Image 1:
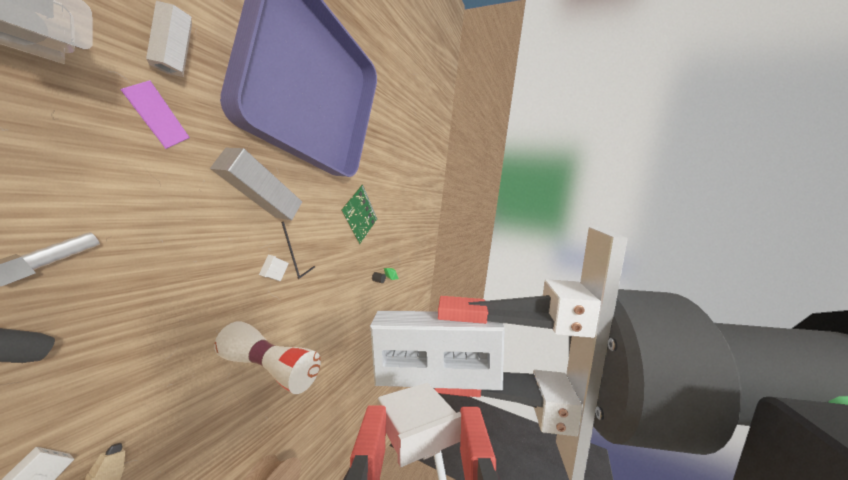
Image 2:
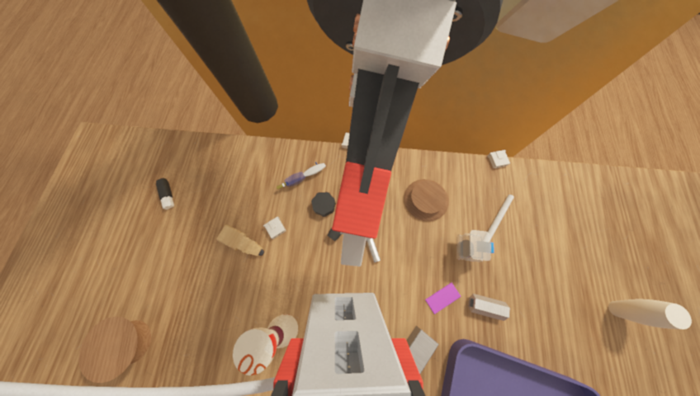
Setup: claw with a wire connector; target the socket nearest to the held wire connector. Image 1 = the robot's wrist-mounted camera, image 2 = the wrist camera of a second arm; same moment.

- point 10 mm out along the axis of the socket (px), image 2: (344, 286)
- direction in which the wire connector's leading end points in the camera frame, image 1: [-0.48, -0.11, 0.87]

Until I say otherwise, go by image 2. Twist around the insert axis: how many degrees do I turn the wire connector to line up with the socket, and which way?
5°, counterclockwise

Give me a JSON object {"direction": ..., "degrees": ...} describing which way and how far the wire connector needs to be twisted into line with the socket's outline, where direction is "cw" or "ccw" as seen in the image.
{"direction": "ccw", "degrees": 5}
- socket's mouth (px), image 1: (404, 358)
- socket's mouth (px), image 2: (344, 307)
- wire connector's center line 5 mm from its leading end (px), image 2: (353, 238)
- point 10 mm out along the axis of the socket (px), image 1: (401, 372)
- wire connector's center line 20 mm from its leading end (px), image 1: (430, 436)
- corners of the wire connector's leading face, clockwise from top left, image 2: (343, 229), (361, 231), (361, 267), (340, 264)
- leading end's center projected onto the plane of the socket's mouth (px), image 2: (351, 311)
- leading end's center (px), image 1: (403, 399)
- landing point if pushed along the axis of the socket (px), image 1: (412, 353)

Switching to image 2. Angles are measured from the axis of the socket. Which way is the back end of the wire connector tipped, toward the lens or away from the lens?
Toward the lens

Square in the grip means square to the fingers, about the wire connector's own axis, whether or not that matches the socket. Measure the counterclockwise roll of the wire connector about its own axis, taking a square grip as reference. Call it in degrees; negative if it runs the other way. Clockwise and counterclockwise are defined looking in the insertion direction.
-1
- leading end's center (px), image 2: (351, 246)

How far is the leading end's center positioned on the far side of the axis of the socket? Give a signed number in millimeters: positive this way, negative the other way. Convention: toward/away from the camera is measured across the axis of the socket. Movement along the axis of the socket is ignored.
-3.7
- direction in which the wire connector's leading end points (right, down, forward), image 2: [-0.09, 0.81, 0.58]
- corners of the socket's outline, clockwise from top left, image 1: (381, 349), (427, 350), (427, 368), (382, 366)

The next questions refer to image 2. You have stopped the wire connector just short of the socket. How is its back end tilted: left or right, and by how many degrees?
Right, 5°

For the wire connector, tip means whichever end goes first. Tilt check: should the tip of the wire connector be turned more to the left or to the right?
right

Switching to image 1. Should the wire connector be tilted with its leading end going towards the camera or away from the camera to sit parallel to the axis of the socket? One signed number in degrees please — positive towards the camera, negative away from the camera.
12

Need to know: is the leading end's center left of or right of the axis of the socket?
right

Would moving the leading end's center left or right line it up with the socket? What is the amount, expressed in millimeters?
left, 3.1 mm
